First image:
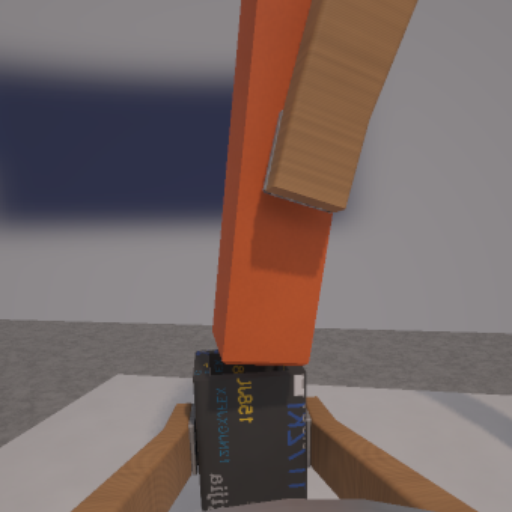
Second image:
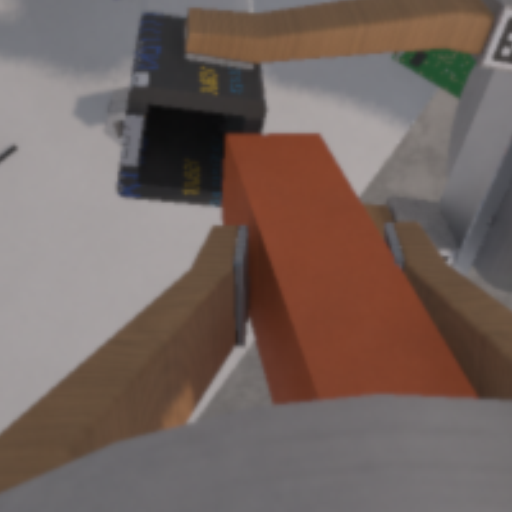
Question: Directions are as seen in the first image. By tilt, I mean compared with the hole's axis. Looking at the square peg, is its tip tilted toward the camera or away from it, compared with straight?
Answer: away
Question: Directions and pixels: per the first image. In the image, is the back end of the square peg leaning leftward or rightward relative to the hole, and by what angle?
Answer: Rightward, 8°
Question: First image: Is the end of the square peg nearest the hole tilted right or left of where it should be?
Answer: left
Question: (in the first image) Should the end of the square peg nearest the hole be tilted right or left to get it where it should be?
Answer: right
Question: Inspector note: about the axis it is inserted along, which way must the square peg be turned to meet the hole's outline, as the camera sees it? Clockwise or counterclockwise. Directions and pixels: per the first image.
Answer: clockwise
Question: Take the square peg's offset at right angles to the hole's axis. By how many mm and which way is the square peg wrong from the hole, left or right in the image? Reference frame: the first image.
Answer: 3.0 mm right
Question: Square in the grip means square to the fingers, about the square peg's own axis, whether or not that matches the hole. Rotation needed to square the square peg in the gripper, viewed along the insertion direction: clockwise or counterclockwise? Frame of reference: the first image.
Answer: Counterclockwise
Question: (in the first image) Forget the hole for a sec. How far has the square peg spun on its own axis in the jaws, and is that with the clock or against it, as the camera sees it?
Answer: 6 degrees with the clock
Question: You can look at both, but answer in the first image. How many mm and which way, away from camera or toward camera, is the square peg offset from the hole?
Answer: 17.0 mm toward the camera.
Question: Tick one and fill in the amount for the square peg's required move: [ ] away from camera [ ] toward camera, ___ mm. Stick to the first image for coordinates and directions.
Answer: Away from camera, 17.0 mm
